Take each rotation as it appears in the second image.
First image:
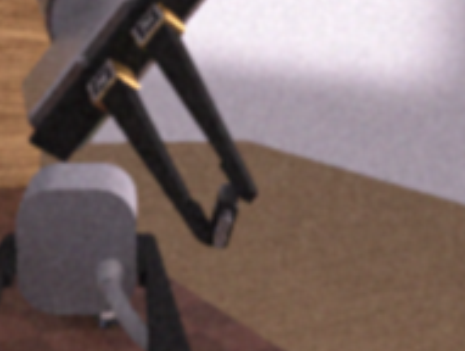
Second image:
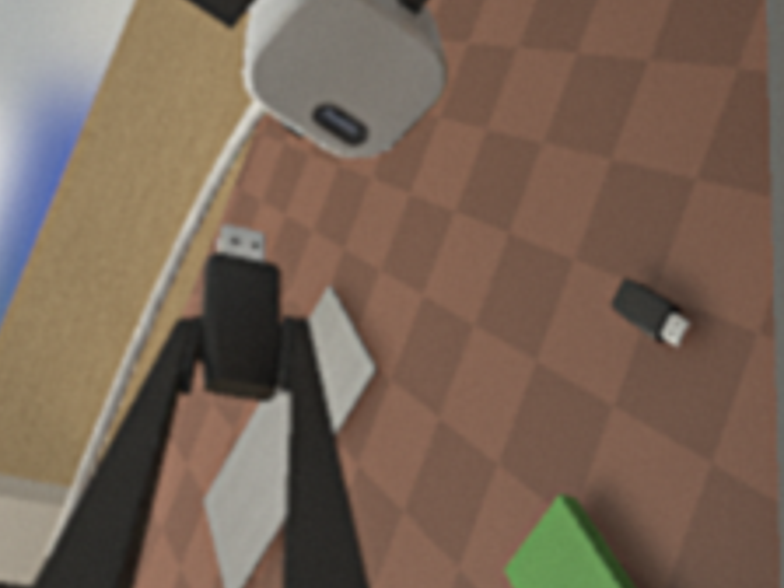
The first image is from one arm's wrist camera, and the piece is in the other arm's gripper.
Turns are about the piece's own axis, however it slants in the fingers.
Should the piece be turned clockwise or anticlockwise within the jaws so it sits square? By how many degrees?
24° anticlockwise

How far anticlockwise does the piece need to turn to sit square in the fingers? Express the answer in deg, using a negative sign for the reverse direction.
24
